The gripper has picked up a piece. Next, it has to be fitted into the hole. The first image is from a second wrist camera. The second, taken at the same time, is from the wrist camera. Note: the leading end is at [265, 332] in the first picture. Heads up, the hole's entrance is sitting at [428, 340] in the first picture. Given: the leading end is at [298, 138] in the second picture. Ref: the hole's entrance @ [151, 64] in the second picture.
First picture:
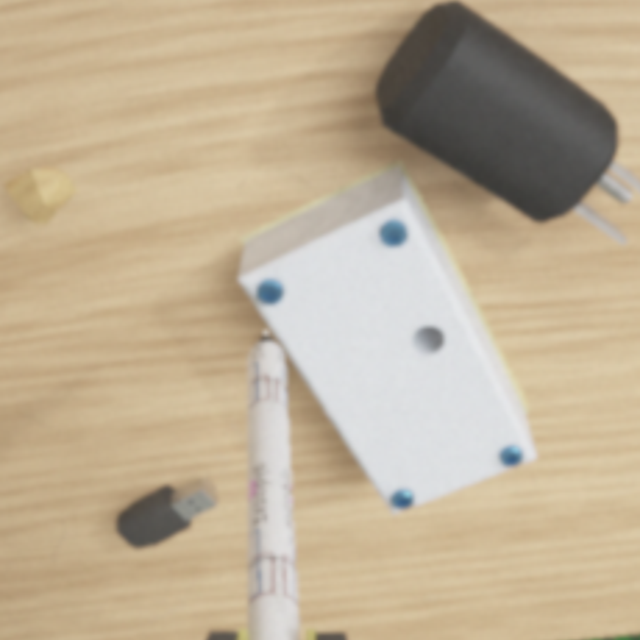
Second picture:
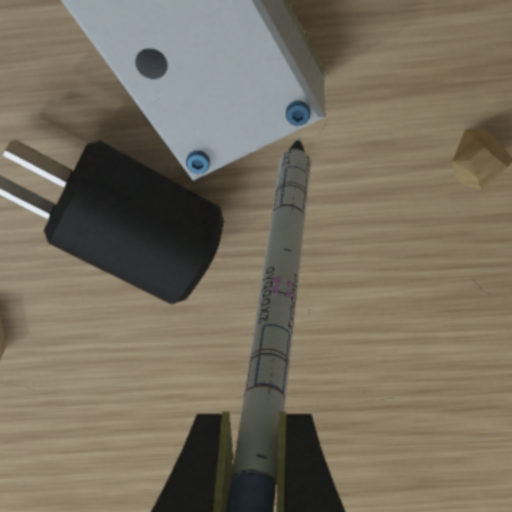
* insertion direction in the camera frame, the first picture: [0.00, -0.68, 0.73]
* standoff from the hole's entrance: 16 mm
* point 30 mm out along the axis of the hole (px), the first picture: [439, 411]
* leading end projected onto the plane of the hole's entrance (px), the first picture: [269, 297]
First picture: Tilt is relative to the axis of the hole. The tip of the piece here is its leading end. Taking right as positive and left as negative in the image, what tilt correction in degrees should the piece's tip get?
4°
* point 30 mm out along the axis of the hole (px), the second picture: [134, 125]
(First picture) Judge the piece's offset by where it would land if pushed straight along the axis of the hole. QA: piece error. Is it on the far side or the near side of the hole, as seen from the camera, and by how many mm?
Near side, 13 mm
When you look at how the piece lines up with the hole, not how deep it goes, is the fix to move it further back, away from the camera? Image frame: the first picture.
Yes
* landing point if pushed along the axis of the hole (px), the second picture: [298, 105]
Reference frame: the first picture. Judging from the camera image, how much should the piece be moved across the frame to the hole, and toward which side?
37 mm toward the right
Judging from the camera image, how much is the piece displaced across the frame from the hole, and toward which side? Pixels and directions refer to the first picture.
37 mm toward the left
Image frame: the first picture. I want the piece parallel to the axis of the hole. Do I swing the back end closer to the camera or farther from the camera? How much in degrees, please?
farther, 1 deg
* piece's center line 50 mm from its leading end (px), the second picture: [281, 270]
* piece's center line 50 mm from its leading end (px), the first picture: [268, 470]
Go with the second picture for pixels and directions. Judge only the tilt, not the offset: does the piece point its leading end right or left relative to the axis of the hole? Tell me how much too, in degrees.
right, 4 deg
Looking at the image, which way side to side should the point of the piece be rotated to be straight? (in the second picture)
Left
